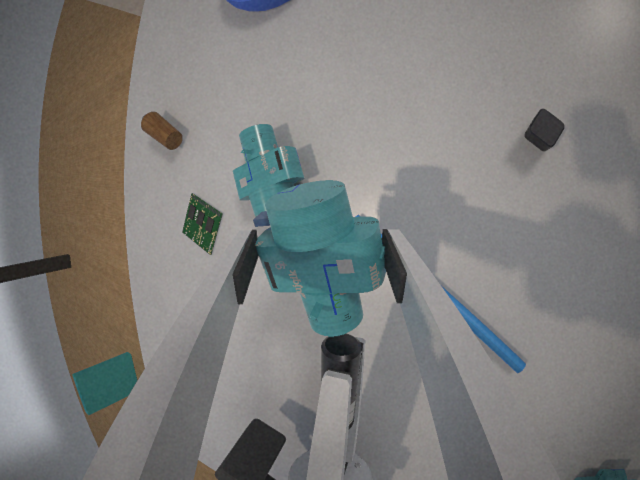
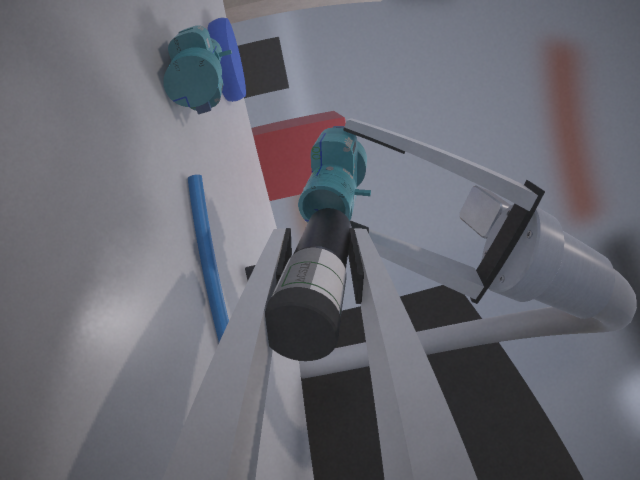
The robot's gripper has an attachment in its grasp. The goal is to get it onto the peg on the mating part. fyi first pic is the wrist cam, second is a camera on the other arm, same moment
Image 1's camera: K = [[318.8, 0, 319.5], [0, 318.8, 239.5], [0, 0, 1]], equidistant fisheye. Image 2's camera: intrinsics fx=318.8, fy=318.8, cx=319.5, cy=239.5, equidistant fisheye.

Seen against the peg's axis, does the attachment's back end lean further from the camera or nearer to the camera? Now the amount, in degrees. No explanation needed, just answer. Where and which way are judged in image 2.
Nearer, 12.6°

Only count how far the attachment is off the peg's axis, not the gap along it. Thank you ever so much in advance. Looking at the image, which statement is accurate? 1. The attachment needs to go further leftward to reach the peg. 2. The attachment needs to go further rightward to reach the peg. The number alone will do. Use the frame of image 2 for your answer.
2

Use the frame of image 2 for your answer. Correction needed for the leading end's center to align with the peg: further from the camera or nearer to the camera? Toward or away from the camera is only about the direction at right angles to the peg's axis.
Further

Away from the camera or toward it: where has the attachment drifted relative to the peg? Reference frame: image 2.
Toward it
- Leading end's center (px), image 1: (336, 317)
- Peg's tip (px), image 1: (341, 343)
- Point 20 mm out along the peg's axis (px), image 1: (343, 312)
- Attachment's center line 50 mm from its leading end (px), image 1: (312, 223)
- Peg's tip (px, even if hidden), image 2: (329, 227)
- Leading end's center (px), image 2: (323, 208)
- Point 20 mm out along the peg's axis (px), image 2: (334, 211)
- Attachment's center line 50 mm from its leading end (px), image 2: (339, 166)
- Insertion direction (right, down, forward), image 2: [-0.15, 0.44, -0.89]
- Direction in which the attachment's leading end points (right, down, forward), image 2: [-0.21, 0.61, -0.76]
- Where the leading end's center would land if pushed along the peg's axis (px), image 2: (320, 218)
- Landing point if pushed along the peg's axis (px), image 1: (335, 336)

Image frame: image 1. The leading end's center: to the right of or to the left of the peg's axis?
Left

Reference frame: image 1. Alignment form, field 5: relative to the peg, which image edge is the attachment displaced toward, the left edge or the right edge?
Left edge
